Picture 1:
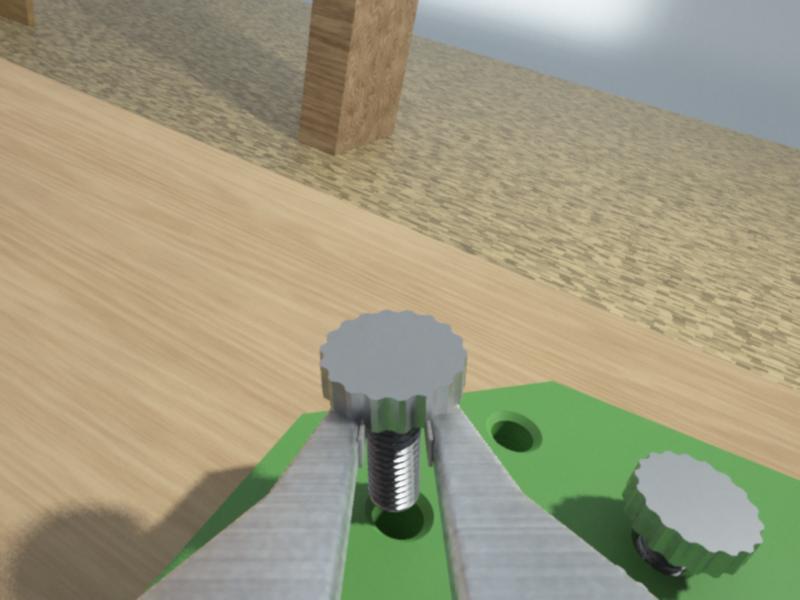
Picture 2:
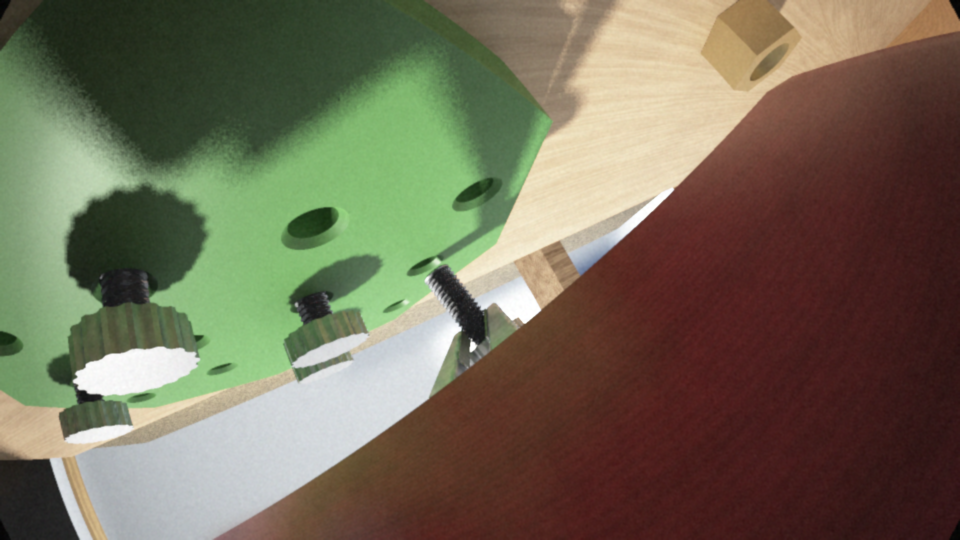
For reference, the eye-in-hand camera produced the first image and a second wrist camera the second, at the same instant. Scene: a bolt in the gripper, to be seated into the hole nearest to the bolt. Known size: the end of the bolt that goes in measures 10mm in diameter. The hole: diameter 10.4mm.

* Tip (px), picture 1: x=394, y=492
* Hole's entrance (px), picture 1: x=399, y=511
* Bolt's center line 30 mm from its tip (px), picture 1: x=393, y=371
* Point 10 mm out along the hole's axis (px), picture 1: x=409, y=476
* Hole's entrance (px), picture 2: x=425, y=265
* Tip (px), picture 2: x=436, y=273
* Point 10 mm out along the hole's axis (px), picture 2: x=438, y=292
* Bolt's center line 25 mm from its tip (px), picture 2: x=483, y=333
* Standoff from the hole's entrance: 3.6 mm
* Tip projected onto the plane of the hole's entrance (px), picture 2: x=431, y=263
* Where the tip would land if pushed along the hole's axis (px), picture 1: x=390, y=504

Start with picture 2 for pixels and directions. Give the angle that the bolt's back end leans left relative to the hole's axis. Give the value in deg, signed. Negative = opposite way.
-10

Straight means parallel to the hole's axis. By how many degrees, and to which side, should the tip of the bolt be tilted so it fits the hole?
10° to the right

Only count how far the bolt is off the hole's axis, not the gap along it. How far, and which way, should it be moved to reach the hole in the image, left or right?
2.1 mm left

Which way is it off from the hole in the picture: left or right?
Right

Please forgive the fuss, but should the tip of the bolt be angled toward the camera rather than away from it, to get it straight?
Yes

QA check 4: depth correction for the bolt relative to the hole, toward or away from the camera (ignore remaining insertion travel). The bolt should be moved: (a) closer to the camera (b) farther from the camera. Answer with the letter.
a

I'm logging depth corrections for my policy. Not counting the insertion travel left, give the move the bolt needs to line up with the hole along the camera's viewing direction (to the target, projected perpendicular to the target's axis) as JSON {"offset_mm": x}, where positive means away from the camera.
{"offset_mm": -0.8}

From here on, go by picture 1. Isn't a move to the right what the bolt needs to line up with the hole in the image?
Yes

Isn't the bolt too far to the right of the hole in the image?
No
